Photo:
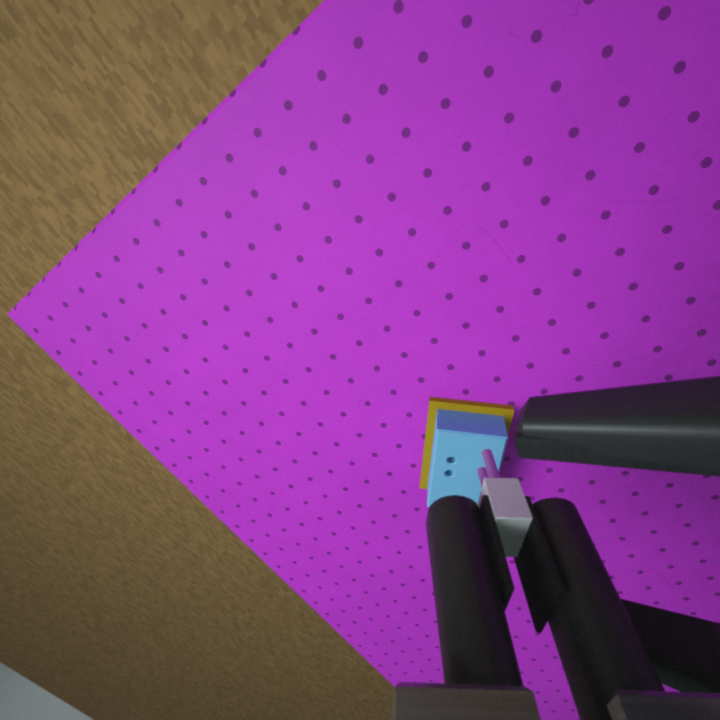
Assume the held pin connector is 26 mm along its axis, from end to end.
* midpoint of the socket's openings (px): (450, 467)
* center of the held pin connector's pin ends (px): (484, 461)
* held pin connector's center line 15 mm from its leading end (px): (496, 503)
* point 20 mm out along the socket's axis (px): (451, 502)
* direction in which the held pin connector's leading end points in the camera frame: [0.03, -0.56, 0.83]
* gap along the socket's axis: 39.8 mm
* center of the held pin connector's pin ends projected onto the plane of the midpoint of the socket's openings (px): (475, 389)
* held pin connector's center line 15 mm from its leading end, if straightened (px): (489, 499)
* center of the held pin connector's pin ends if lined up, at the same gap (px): (452, 546)

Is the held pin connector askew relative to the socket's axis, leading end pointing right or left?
left

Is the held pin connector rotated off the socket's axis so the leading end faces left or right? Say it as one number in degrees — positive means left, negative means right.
+8

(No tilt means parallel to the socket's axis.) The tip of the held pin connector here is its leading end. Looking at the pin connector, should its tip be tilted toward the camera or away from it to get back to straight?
away

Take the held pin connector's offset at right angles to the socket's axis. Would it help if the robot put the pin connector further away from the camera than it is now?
Yes

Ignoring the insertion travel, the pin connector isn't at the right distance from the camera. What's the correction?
Move it farther from the camera.

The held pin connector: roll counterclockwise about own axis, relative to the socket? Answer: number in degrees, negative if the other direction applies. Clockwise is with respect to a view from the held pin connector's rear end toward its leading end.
0

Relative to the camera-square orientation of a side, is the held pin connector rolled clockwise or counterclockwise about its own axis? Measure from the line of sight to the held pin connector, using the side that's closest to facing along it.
clockwise
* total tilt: 9°
